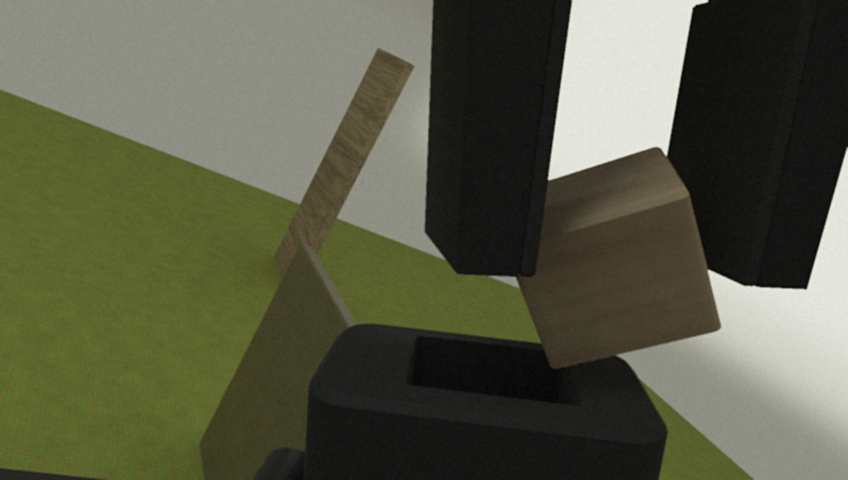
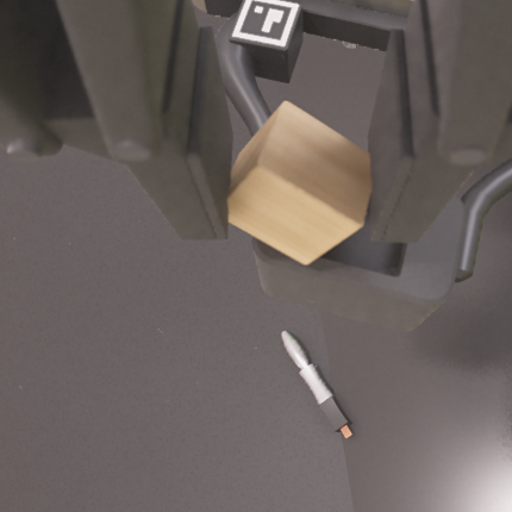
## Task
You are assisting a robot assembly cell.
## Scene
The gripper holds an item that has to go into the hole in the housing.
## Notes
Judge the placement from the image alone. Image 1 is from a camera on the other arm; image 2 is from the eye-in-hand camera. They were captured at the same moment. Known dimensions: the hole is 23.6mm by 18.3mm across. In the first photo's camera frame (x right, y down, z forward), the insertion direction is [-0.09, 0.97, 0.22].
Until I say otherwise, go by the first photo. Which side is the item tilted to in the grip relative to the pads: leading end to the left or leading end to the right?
right
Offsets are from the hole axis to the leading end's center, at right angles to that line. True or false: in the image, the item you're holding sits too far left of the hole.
False
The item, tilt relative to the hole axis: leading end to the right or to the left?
right
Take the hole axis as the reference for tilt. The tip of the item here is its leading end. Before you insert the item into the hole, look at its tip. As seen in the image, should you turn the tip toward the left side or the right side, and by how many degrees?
The left side, 23 degrees
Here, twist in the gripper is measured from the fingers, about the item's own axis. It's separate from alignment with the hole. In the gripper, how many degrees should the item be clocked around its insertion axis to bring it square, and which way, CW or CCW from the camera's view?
17° CCW
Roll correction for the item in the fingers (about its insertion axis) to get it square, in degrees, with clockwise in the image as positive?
-17°
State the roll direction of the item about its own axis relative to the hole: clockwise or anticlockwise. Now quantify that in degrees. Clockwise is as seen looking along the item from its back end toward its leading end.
clockwise, 5 degrees
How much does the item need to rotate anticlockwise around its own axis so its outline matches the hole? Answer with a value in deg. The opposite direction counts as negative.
5
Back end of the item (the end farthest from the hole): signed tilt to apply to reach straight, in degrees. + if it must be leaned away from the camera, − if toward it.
20°
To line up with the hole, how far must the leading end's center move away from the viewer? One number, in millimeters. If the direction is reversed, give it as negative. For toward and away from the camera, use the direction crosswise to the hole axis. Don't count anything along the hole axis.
-6.8
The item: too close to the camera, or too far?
Too far
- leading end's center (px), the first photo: (624, 315)
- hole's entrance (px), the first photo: (491, 367)
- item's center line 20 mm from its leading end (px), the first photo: (586, 196)
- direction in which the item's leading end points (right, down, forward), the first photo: [0.38, 0.84, 0.39]
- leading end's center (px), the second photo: (273, 207)
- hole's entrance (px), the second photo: (358, 227)
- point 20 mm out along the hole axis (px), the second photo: (367, 193)
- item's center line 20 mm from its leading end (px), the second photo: (322, 162)
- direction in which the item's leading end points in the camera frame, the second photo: [-0.49, 0.33, 0.81]
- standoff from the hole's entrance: 9.0 mm
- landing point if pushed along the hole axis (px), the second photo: (274, 222)
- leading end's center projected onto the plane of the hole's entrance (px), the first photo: (614, 372)
